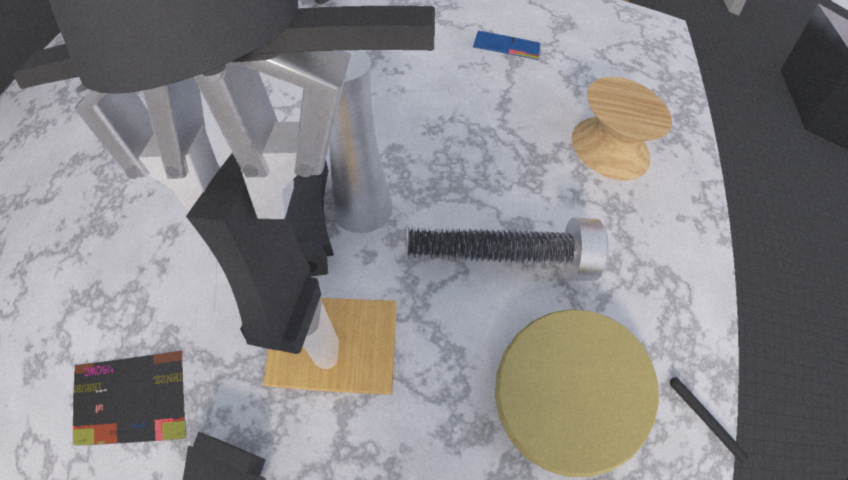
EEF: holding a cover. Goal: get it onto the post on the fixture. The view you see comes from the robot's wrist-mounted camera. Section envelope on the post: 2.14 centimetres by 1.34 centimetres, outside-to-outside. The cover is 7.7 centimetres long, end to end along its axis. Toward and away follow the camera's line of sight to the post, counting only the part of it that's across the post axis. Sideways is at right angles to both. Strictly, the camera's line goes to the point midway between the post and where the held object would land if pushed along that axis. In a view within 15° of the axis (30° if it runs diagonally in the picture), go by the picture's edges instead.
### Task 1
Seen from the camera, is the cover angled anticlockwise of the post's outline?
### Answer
No

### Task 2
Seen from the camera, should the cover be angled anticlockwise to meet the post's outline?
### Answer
Yes

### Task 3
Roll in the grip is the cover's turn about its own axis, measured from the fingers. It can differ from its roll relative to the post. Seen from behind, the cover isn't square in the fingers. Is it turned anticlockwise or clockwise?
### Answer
clockwise

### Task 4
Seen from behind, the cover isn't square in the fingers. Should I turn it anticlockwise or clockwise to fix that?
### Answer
anticlockwise

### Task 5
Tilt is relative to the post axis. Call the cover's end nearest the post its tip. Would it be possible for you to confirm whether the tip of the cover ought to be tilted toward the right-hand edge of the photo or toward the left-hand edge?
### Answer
It ought to be tilted toward the right-hand edge.

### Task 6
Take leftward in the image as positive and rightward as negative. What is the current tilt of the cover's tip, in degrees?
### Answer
7.5°

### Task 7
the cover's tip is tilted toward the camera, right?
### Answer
yes

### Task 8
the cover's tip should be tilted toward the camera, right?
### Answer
no

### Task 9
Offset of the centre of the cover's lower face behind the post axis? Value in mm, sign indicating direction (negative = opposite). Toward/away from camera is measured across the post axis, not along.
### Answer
-2.2

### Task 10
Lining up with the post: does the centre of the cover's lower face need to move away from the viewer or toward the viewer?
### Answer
away
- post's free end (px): [305, 313]
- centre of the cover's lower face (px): [284, 317]
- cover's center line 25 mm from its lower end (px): [271, 280]
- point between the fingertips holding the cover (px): [241, 201]
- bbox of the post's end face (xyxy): [290, 292, 321, 335]
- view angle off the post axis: 25.7 degrees
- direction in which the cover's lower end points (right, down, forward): [-0.02, 0.70, 0.71]
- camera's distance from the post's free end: 21.3 cm
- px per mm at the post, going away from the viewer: 2.0
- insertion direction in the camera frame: [-0.02, 0.52, 0.85]
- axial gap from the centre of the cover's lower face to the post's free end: 12.2 mm
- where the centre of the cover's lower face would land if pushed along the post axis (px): [291, 327]
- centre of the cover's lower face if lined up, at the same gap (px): [300, 303]
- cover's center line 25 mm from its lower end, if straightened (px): [268, 292]
